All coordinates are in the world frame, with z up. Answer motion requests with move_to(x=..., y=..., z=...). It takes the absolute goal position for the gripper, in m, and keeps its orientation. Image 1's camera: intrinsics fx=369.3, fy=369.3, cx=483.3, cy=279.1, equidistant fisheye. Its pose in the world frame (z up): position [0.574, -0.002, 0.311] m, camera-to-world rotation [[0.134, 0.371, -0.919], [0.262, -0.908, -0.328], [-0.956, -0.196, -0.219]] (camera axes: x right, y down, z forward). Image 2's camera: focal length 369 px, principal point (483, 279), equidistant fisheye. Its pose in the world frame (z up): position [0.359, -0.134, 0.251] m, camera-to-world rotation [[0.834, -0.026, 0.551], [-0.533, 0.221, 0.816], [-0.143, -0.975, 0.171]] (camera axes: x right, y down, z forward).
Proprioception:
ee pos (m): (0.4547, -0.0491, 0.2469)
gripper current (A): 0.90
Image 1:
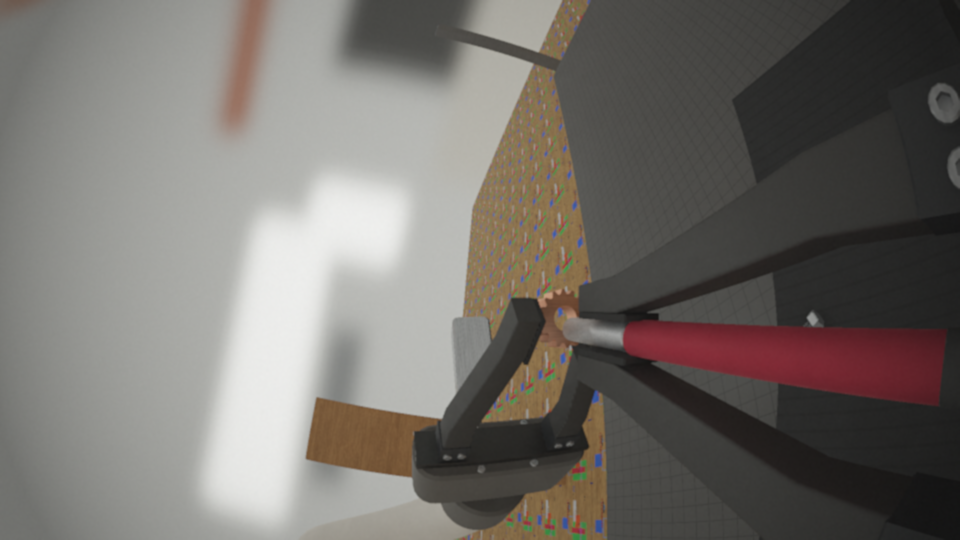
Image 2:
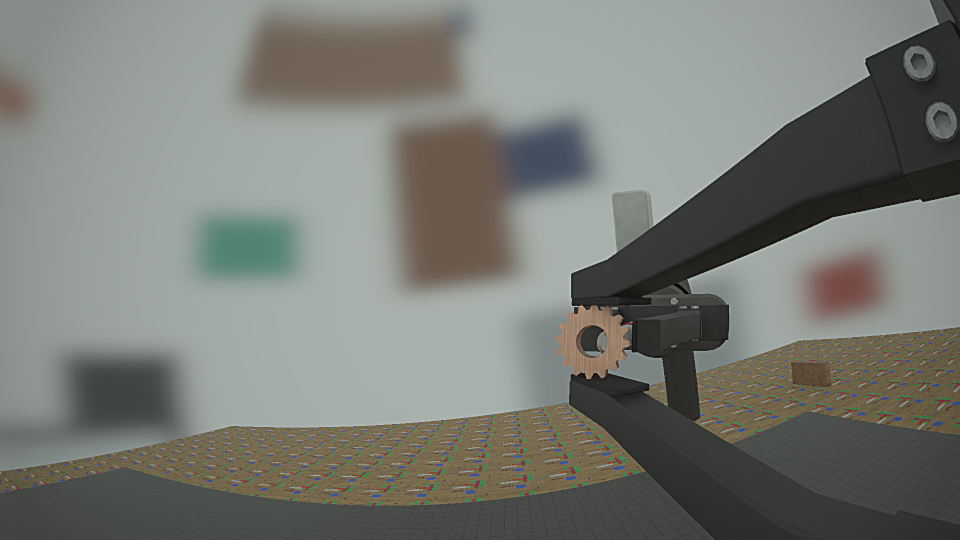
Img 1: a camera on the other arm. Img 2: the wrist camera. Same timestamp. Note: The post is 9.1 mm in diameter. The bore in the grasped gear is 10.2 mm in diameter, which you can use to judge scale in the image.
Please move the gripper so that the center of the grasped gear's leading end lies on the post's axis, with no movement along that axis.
move_to(x=0.4563, y=-0.0524, z=0.2452)
